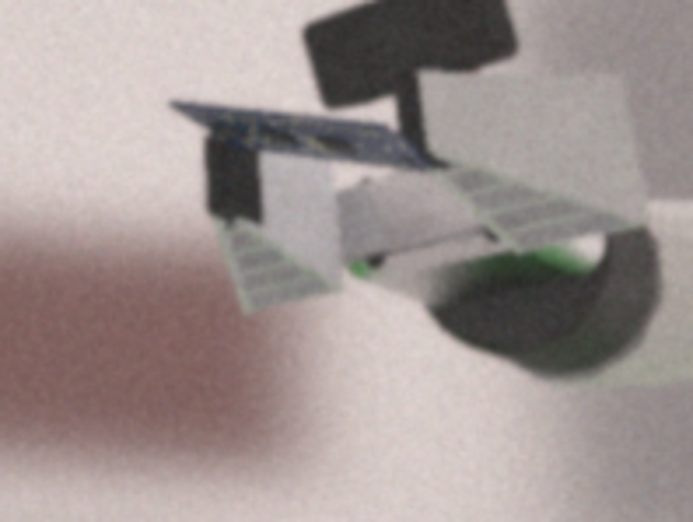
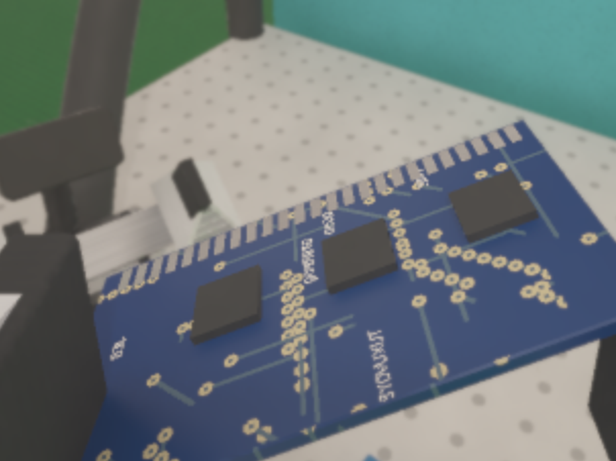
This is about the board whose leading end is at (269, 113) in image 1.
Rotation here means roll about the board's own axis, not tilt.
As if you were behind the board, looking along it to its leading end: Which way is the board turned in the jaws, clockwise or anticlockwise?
anticlockwise

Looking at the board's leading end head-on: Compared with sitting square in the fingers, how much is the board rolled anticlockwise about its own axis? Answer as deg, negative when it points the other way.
-21

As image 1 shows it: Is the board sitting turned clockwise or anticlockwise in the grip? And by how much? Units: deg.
clockwise, 21°

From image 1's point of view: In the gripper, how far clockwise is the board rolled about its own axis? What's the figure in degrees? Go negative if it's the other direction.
21

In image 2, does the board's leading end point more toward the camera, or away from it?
away
